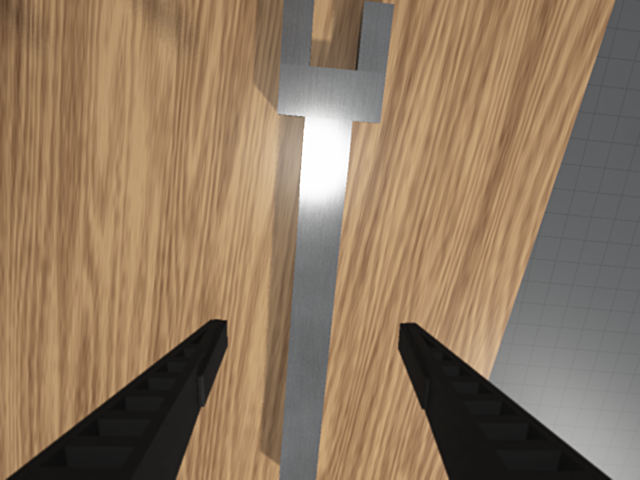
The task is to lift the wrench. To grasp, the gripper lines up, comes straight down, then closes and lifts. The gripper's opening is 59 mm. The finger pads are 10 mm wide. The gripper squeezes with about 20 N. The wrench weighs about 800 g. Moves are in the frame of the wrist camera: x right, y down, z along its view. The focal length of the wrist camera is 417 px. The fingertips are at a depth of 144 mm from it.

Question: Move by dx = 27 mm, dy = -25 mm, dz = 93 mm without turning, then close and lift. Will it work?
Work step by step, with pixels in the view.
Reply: Open fingertips: [311, 251] and [414, 253]
Their height above the table: 3 mm
Way in: a finger hits the wrench at [308, 265].
Answer: No.
